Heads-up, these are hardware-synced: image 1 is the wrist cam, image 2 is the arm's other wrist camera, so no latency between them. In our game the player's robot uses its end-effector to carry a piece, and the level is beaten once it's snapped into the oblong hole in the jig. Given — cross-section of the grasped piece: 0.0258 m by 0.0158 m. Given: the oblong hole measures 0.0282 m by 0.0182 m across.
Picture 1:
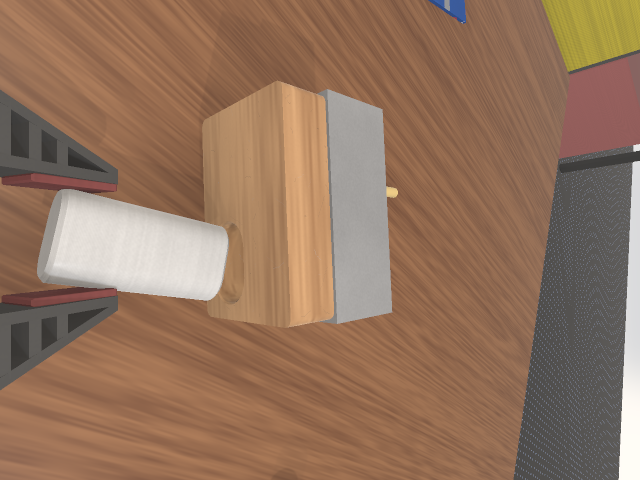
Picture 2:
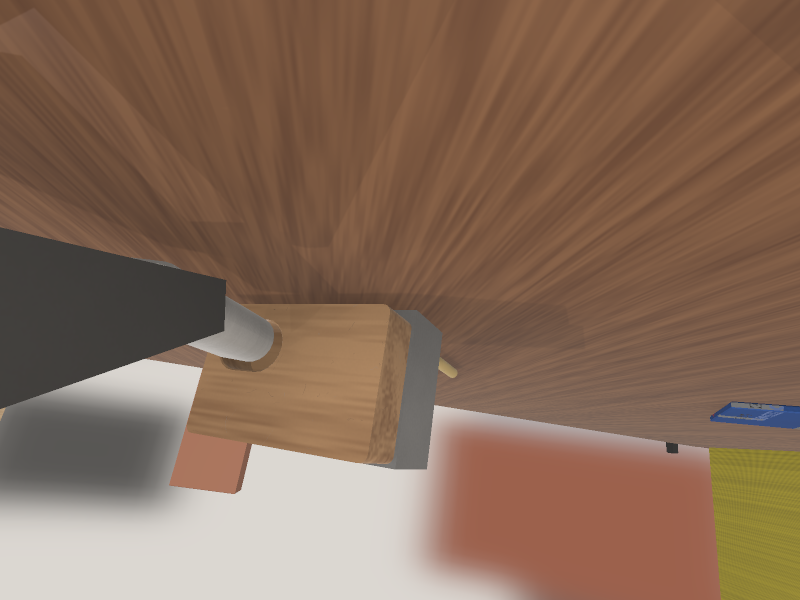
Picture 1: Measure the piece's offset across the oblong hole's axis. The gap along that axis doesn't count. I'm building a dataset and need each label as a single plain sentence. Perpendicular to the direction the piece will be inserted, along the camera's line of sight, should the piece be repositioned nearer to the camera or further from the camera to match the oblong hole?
It should be repositioned nearer to the camera.
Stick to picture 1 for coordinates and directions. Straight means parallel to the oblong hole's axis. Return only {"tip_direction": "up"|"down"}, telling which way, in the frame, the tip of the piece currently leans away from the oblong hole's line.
{"tip_direction": "down"}
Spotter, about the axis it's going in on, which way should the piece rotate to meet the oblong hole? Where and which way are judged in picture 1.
Counterclockwise
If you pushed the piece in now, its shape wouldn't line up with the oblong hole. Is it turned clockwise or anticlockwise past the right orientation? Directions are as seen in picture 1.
It's turned clockwise past it.
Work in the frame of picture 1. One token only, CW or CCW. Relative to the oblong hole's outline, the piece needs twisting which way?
CCW
